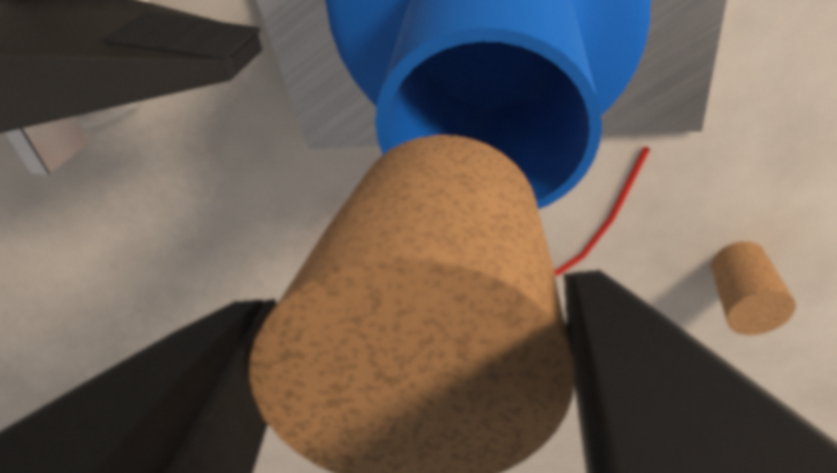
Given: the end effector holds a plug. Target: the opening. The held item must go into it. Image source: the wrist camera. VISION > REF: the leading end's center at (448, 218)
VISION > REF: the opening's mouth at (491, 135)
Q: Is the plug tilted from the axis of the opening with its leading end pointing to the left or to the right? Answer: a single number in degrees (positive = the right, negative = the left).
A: 1
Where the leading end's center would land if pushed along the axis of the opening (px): (451, 182)

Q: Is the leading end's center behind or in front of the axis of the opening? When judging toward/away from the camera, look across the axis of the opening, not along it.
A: Behind

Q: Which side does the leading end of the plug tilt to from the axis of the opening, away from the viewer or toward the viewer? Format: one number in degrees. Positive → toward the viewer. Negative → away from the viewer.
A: -11

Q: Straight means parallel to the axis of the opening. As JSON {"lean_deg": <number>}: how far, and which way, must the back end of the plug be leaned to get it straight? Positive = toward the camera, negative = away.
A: {"lean_deg": -11}
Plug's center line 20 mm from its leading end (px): (435, 291)
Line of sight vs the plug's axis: 31°
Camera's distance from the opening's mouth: 10.0 cm
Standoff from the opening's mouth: 9.8 mm
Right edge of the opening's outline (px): (587, 143)
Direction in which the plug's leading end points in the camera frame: [-0.09, -0.48, 0.87]
